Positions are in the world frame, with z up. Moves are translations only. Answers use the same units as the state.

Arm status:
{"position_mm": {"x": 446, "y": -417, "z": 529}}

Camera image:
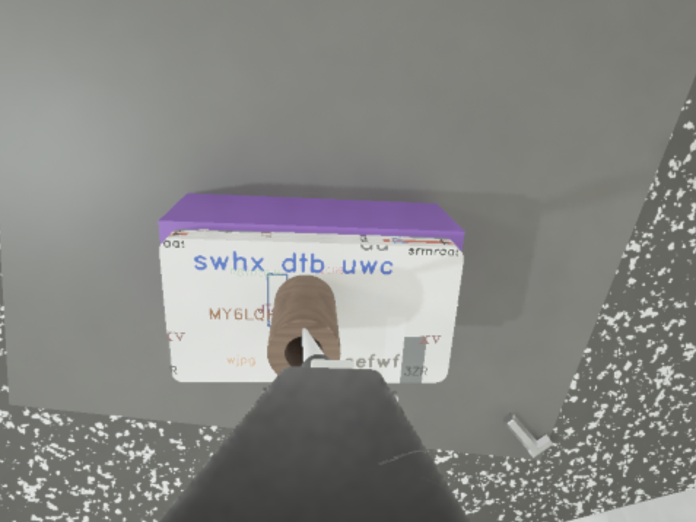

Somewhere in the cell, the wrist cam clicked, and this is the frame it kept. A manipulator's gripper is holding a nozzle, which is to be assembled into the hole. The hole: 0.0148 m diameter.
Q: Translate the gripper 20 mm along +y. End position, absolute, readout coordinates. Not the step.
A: {"x": 446, "y": -397, "z": 529}

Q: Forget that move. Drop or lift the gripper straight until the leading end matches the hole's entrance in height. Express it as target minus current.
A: {"x": 0, "y": 0, "z": 0}
